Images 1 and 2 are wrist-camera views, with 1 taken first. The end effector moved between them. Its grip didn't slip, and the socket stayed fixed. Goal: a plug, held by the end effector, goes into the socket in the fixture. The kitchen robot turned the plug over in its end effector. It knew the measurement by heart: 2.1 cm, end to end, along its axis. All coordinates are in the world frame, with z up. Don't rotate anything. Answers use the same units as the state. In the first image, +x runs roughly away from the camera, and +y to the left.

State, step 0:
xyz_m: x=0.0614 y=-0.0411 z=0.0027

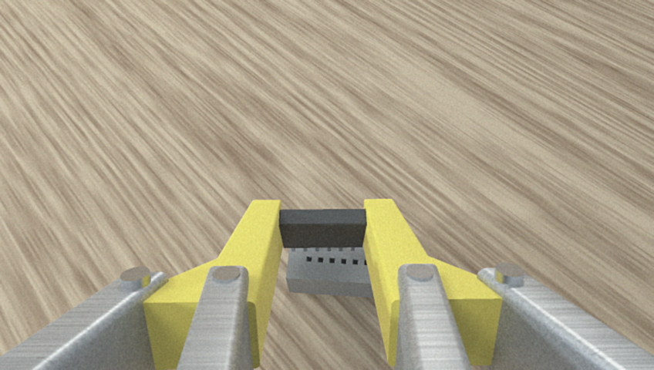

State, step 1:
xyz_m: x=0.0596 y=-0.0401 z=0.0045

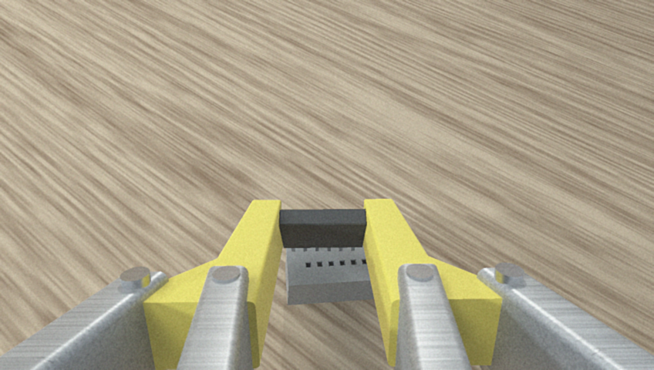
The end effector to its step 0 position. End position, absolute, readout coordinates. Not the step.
x=0.0614 y=-0.0411 z=0.0027
